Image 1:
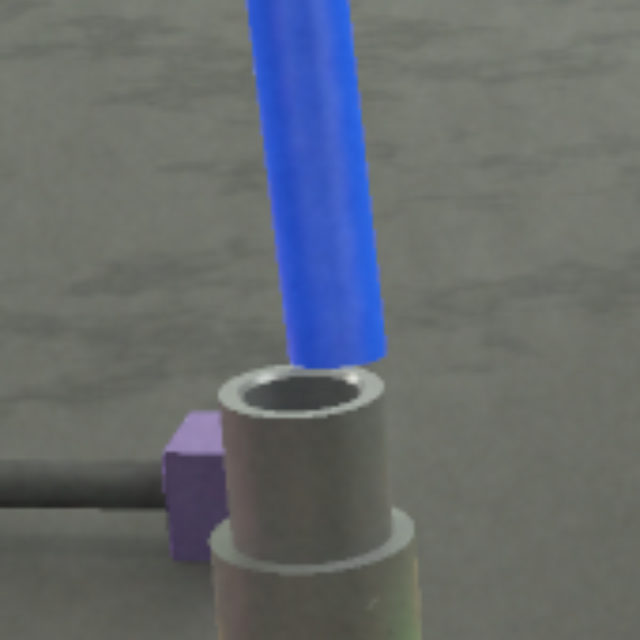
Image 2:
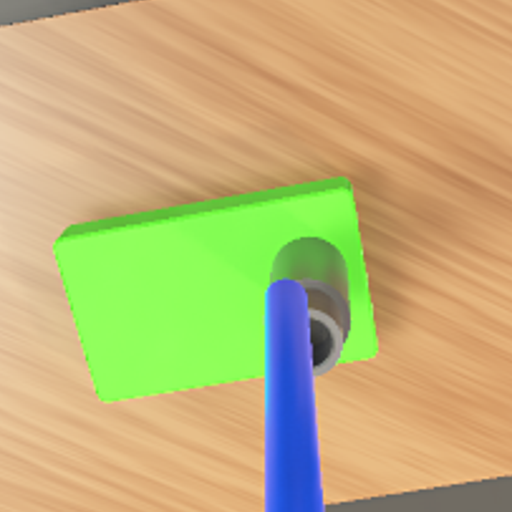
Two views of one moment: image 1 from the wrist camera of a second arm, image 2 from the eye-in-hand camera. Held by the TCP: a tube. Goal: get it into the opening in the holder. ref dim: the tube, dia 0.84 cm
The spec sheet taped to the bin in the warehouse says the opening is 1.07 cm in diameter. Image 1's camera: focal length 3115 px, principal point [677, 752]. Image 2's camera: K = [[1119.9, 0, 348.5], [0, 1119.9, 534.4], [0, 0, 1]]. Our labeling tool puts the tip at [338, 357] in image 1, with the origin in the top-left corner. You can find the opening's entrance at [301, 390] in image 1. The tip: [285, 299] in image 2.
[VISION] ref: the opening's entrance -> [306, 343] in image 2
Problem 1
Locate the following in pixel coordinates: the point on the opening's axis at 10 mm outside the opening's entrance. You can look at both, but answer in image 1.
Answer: [292, 283]

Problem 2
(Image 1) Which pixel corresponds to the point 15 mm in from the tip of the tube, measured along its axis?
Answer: [318, 183]

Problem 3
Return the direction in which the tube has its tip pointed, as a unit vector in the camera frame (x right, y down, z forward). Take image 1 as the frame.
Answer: [0.07, 0.93, 0.35]

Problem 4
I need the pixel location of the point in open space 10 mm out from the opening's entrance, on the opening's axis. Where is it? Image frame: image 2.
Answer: [306, 361]

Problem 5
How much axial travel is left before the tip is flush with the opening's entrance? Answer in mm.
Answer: 6.8 mm

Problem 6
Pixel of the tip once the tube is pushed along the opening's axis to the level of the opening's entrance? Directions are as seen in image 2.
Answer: [286, 289]

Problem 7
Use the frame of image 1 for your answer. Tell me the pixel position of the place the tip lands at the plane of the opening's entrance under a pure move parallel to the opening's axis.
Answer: [343, 431]

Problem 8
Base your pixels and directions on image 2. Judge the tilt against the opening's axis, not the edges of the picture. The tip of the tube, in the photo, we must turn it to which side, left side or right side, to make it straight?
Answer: right

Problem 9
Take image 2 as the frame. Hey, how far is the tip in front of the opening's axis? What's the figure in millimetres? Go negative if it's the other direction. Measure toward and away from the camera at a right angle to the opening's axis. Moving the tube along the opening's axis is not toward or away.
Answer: 11.2

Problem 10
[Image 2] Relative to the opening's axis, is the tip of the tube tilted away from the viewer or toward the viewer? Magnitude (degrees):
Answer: Toward, 5°

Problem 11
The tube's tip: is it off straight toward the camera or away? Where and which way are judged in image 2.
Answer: Toward, by 5°.

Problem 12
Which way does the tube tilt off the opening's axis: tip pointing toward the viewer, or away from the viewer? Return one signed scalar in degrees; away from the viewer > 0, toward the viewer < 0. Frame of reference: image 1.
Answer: -6

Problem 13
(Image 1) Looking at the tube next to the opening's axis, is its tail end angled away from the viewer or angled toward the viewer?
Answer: Away

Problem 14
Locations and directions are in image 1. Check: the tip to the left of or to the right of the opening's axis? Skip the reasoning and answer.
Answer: Right

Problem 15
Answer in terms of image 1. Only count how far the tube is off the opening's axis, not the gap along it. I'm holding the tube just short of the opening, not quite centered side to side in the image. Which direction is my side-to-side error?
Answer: Rightward.
